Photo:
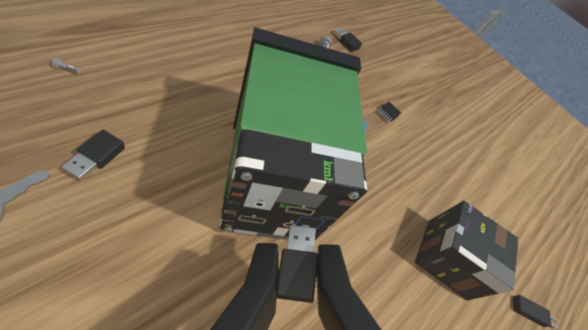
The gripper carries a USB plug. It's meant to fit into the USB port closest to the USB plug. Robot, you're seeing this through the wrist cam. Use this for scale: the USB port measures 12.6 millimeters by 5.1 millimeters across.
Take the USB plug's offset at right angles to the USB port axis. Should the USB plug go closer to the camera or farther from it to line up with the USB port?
Farther
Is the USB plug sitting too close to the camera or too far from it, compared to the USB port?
Too close
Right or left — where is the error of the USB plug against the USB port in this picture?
Right
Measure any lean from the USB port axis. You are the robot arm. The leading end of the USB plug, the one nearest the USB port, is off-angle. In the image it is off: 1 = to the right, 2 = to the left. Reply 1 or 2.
1
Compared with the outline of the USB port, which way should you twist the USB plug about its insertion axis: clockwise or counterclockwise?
Twist it clockwise.
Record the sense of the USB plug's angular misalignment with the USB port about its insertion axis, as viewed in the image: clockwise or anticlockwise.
anticlockwise
